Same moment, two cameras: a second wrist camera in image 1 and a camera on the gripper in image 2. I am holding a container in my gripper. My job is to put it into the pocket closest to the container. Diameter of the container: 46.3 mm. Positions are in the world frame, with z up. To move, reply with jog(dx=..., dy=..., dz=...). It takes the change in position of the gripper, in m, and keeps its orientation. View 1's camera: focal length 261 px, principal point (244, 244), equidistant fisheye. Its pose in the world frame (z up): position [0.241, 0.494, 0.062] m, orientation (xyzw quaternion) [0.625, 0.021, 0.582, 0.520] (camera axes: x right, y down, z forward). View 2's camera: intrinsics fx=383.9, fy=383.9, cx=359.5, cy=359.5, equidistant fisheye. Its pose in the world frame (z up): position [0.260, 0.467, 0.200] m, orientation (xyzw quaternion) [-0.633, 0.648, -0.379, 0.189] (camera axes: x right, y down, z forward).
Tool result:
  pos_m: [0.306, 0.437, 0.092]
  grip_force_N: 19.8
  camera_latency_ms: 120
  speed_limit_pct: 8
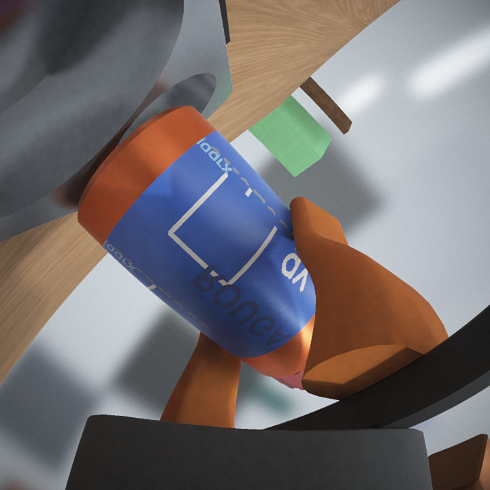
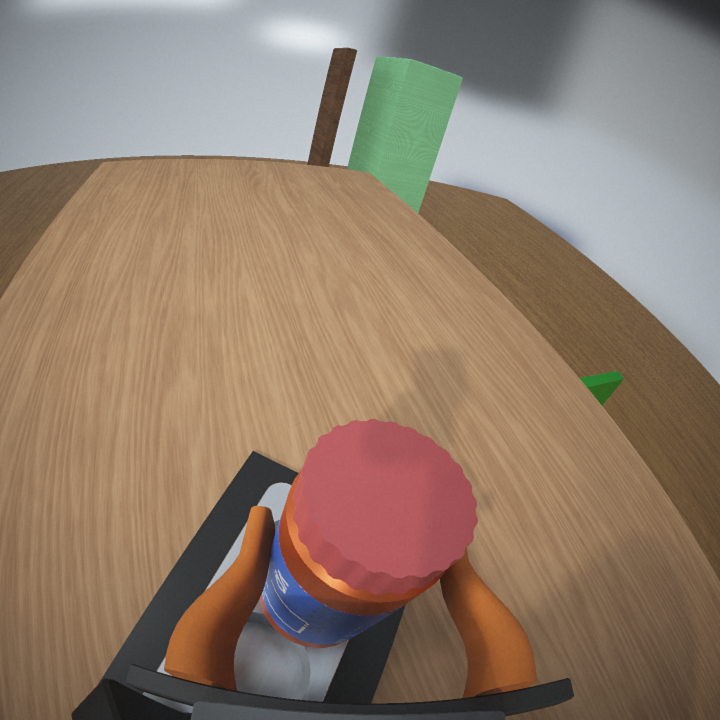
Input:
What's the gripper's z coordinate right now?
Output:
0.092
